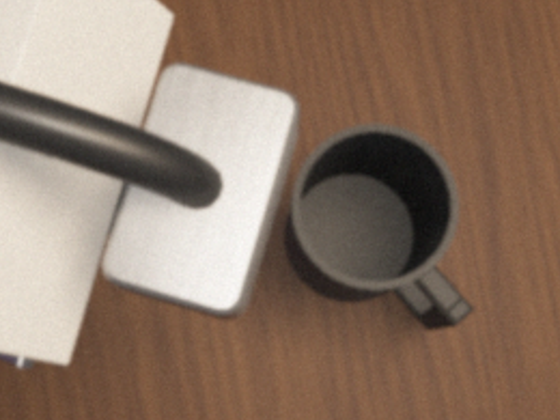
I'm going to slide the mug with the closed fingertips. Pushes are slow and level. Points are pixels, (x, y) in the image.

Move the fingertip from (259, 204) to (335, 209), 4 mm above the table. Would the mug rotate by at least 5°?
Yes
